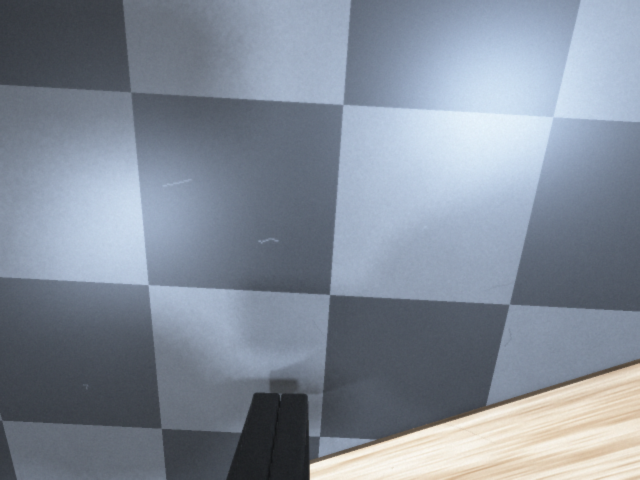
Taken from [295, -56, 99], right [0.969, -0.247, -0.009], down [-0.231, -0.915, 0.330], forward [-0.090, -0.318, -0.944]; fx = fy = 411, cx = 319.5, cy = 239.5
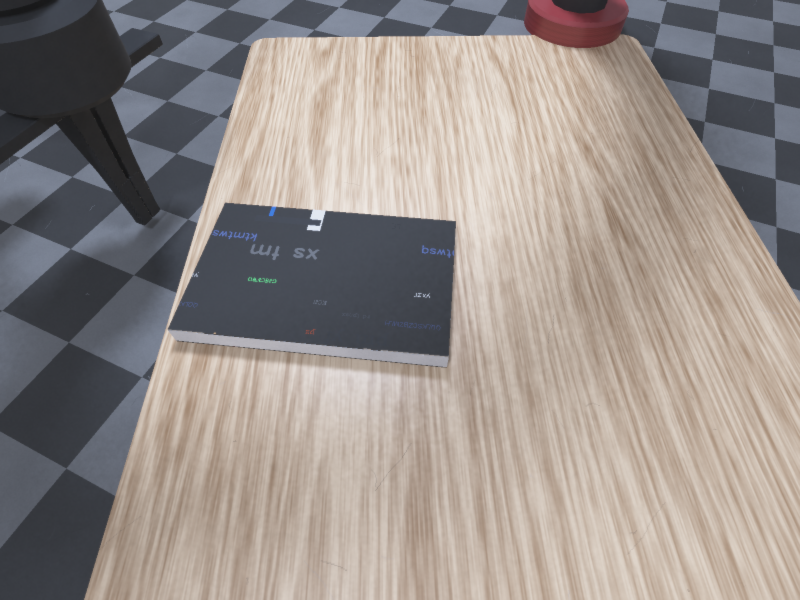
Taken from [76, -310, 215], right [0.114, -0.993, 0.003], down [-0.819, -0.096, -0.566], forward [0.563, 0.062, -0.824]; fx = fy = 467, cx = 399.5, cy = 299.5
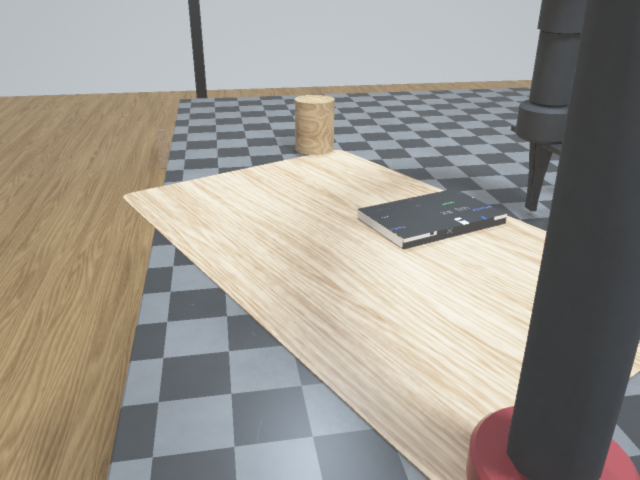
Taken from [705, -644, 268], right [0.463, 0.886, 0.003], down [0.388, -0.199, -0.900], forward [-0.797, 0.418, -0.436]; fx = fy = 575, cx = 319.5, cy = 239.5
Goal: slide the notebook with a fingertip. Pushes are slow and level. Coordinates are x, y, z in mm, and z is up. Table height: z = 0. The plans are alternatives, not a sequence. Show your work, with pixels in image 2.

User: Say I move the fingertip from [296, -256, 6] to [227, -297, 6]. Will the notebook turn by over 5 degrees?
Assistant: Center of mass: [325, 277]
Path: [354, 195] to [406, 287]
Looking along the push, its line passes 39 mm left of the center of mass.
Pushing on the left turns it clockwise.
Answer: Yes.

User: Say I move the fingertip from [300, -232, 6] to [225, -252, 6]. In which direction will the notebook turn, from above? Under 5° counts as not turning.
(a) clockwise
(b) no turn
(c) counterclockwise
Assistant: Center of mass: [325, 277]
Path: [318, 188] to [325, 282]
The line of the push goes through the center of mass.
That leaves almost no lever to turn it.
Answer: b
